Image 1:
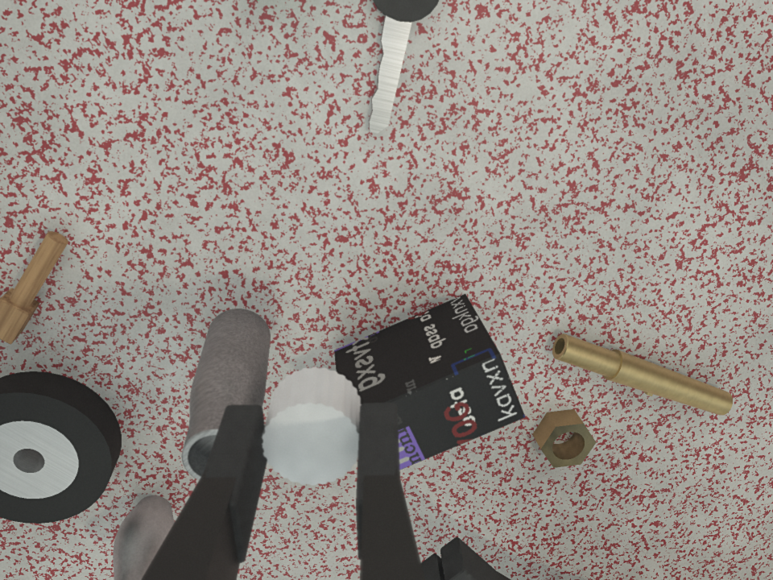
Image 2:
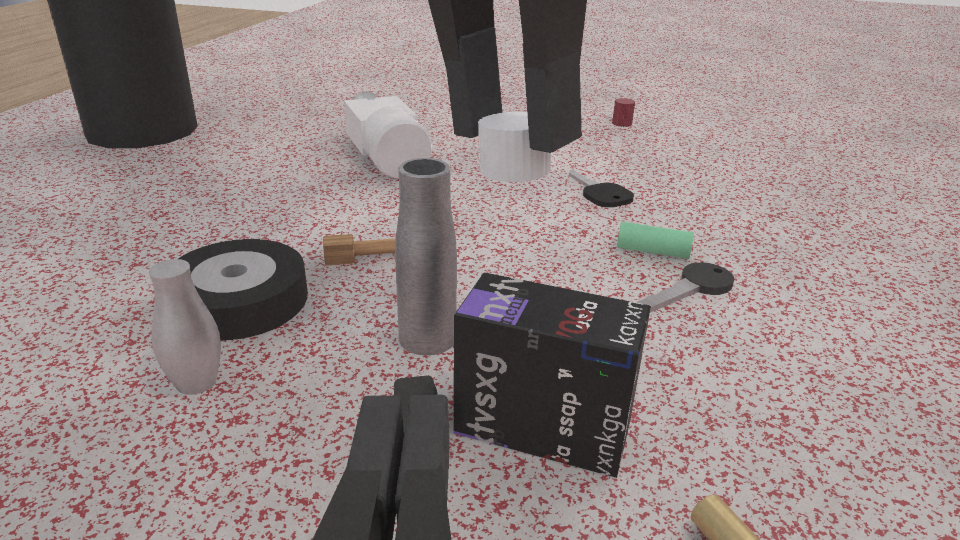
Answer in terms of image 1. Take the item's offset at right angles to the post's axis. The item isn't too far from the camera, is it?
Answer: No, it isn't.

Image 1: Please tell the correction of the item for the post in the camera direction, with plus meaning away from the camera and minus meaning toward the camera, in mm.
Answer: +18.5 mm

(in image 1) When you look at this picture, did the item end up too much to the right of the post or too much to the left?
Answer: right

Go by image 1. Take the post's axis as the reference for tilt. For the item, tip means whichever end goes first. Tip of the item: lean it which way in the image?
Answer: Left
